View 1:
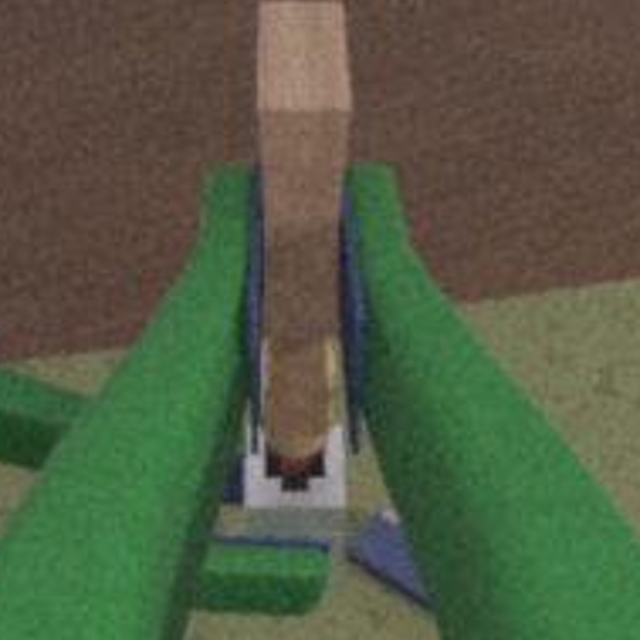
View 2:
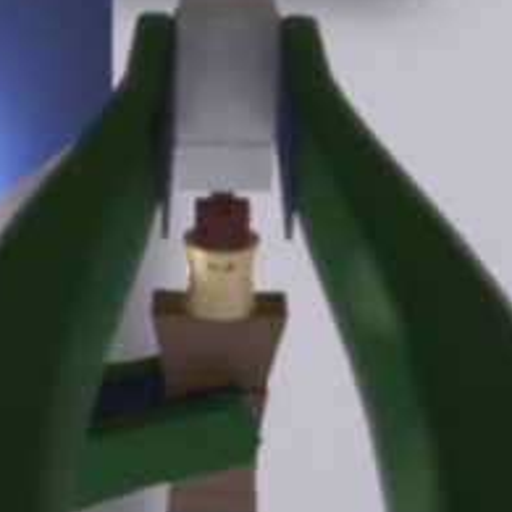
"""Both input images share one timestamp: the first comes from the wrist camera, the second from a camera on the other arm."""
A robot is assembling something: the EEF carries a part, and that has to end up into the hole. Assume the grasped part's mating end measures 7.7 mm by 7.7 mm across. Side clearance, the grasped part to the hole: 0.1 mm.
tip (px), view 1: [295, 445]
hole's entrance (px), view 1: [295, 466]
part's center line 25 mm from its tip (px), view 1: [297, 317]
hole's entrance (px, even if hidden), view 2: [223, 171]
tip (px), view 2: [222, 202]
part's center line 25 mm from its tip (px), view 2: [217, 346]
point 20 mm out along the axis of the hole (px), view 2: [219, 293]
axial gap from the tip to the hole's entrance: 4.8 mm
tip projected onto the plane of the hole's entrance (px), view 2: [223, 171]
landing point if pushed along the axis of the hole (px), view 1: [295, 466]
